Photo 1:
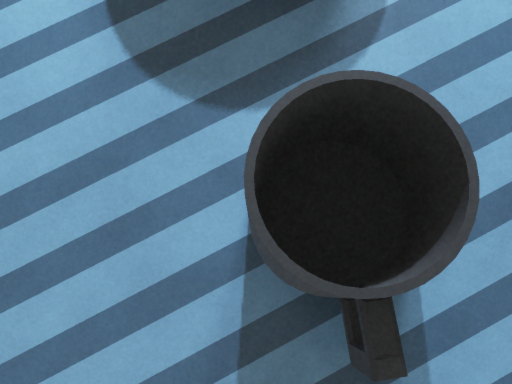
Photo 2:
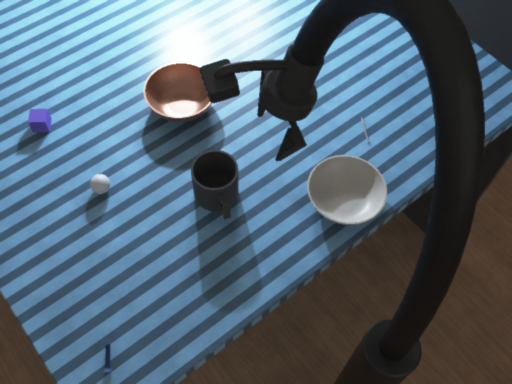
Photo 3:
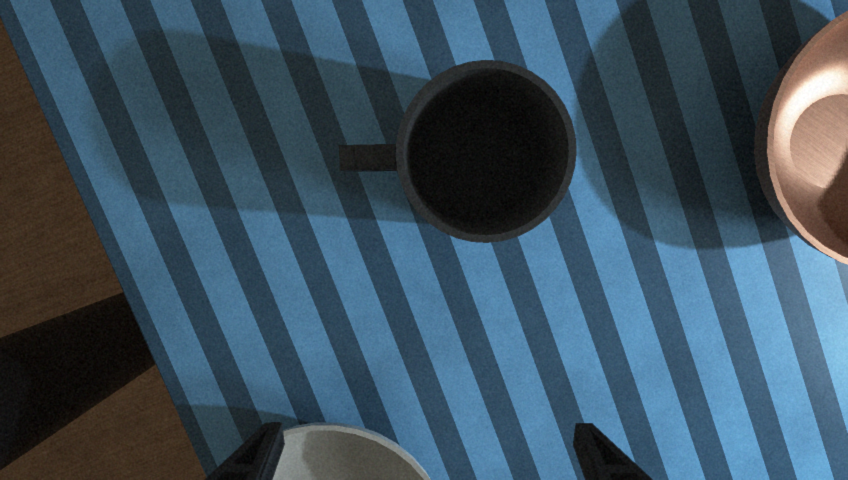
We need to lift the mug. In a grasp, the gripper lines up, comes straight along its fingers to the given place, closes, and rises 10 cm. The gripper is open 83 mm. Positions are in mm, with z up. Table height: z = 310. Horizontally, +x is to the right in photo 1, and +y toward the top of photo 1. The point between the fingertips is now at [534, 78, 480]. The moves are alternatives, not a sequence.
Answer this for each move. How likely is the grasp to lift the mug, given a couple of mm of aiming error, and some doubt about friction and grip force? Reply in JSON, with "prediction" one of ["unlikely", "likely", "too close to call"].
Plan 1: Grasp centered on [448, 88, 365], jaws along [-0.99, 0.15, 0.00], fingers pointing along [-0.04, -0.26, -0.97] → {"prediction": "too close to call"}
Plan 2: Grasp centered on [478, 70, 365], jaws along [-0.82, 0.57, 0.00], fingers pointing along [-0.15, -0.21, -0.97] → {"prediction": "likely"}
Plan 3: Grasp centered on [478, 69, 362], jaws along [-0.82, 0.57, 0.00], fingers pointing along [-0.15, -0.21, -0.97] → {"prediction": "likely"}
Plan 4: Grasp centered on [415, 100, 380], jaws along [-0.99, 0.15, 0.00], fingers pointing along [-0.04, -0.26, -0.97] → {"prediction": "likely"}
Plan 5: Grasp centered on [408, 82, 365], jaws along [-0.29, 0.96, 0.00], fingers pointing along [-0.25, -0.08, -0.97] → {"prediction": "unlikely"}
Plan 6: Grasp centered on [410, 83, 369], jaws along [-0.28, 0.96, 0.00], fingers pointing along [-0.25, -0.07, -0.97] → {"prediction": "unlikely"}
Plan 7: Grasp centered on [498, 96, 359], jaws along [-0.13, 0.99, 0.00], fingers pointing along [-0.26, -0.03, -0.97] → {"prediction": "unlikely"}
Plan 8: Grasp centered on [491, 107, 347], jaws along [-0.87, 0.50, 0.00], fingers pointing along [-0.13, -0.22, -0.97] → {"prediction": "unlikely"}
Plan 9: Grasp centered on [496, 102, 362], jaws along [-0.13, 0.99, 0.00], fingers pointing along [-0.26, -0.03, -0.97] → {"prediction": "unlikely"}
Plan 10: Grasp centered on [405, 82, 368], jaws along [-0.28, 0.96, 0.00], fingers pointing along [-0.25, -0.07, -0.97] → {"prediction": "unlikely"}
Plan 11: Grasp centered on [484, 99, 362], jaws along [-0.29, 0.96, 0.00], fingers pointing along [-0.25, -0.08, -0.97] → {"prediction": "unlikely"}
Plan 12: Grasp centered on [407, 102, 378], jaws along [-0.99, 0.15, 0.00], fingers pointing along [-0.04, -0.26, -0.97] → {"prediction": "likely"}
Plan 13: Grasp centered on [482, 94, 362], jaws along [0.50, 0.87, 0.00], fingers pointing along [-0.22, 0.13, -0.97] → {"prediction": "unlikely"}
